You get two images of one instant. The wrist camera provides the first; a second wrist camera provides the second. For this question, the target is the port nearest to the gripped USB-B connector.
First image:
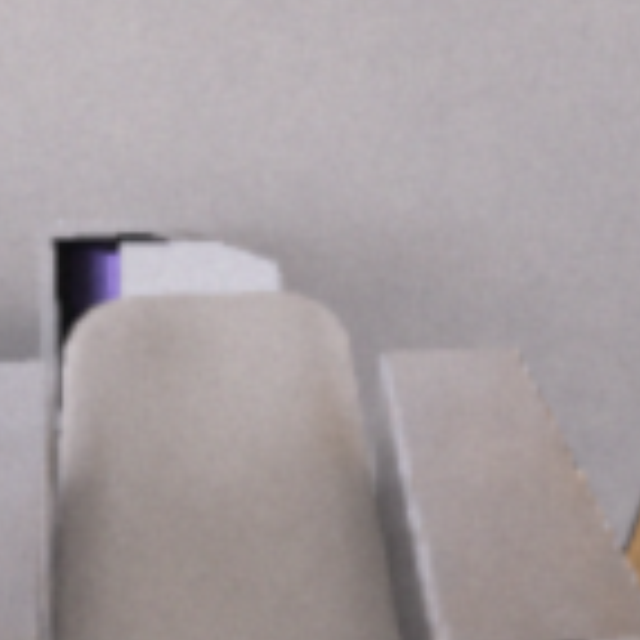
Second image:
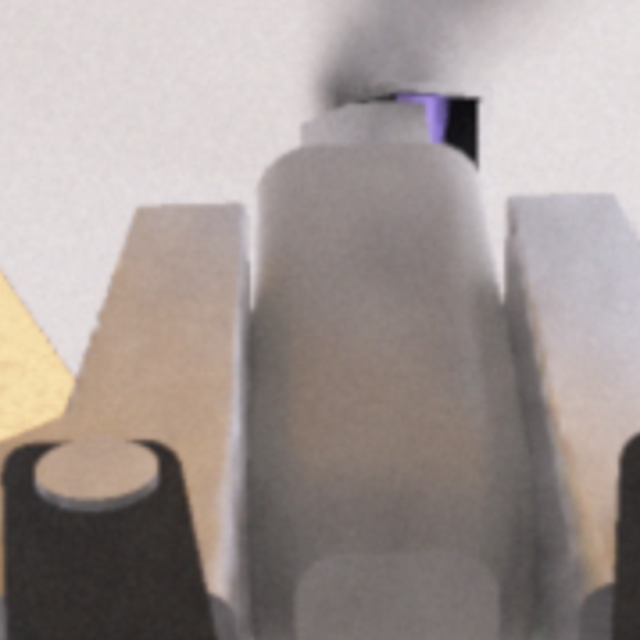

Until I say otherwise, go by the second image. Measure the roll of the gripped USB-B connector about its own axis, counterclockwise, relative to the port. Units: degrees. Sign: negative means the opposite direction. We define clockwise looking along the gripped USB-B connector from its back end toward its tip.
+1
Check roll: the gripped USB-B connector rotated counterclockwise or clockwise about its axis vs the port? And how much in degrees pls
counterclockwise, 1°
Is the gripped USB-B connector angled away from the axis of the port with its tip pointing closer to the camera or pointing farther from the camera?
farther
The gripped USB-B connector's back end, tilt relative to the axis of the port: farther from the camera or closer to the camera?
closer
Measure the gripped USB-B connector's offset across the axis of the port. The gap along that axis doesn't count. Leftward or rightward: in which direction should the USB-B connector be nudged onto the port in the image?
Rightward
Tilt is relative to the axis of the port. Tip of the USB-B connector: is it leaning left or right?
Left.
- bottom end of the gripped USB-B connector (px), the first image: [199, 319]
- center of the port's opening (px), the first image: [135, 321]
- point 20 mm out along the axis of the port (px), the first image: [219, 353]
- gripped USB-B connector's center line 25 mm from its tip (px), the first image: [216, 560]
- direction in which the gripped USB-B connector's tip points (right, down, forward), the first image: [0.02, -0.48, 0.87]
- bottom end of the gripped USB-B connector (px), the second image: [363, 164]
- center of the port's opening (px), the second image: [414, 146]
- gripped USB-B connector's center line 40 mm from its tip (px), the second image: [387, 507]
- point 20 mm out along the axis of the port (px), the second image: [365, 387]
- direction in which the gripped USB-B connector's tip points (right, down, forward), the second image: [0.02, -0.48, 0.87]
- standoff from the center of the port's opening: 1.9 mm
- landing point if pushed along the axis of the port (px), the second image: [368, 143]
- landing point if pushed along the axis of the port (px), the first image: [192, 316]
